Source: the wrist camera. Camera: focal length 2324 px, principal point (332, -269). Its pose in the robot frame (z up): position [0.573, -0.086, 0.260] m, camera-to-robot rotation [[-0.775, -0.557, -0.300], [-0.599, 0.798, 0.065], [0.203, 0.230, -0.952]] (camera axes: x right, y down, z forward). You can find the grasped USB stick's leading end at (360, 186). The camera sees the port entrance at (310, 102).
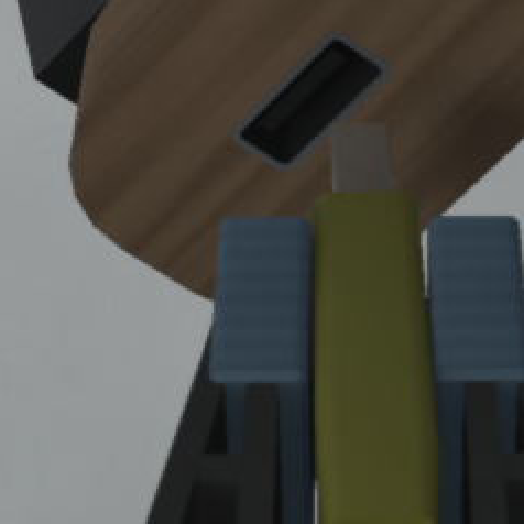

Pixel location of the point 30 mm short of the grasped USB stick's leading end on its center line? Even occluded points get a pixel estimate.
(374, 463)
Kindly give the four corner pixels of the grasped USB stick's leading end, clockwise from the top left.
(330, 122), (389, 121), (390, 249), (332, 251)
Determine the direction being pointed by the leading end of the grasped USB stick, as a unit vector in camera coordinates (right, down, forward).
[-0.02, -0.42, 0.91]
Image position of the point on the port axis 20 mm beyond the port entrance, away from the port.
(307, 272)
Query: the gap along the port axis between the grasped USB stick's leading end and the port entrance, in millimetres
9 mm
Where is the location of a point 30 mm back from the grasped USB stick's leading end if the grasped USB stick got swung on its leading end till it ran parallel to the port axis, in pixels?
(365, 484)
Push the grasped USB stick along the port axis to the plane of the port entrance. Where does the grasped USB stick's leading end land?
(359, 111)
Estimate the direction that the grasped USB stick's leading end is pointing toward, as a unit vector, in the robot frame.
[-0.02, -0.27, -0.96]
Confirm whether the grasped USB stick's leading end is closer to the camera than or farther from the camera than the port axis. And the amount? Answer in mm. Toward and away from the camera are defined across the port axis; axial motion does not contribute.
farther, 1 mm
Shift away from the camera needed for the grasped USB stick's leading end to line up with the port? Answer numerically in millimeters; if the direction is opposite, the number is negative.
-1
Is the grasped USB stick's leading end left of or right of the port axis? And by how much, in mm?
right, 4 mm
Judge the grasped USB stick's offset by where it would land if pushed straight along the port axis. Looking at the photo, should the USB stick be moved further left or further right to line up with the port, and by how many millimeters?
Further left, 4 mm
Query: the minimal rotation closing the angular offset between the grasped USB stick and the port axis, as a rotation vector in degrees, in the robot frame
[-3, -1, 0]
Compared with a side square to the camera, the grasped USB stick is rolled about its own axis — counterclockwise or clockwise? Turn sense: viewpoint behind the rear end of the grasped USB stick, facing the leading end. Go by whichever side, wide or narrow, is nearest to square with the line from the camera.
clockwise
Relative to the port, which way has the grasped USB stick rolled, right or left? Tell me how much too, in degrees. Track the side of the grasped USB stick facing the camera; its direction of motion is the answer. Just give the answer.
left, 40 deg
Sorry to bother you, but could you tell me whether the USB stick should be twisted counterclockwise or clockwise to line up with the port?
Clockwise
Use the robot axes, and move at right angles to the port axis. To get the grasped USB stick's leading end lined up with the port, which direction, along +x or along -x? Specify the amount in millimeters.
+x, 4 mm
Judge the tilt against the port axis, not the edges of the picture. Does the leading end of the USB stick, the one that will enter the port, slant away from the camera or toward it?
away
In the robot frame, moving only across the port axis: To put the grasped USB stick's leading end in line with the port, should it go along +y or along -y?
+y
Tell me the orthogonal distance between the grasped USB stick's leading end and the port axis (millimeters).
4 mm
